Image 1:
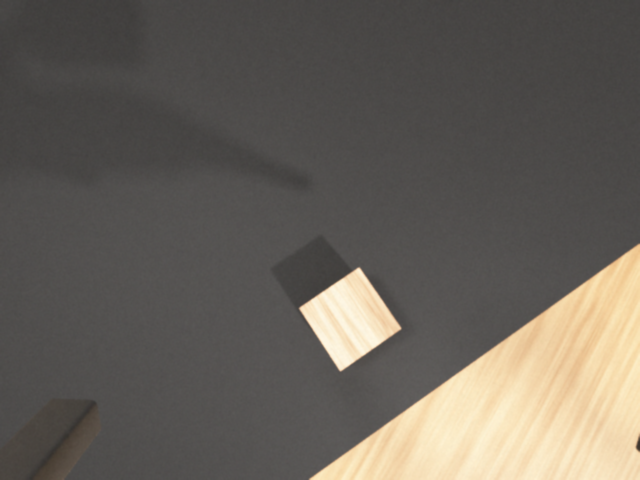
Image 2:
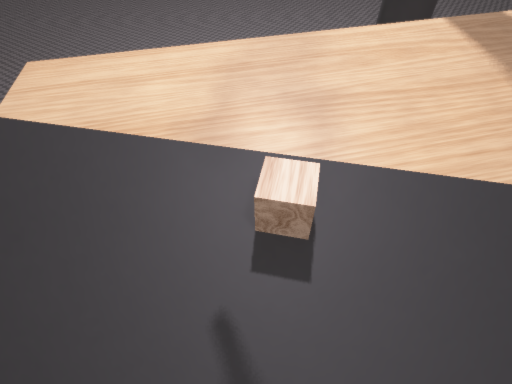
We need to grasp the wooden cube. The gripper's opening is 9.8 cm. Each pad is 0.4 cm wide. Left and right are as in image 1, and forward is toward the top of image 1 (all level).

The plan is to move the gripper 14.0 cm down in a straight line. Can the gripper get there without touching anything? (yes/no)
no
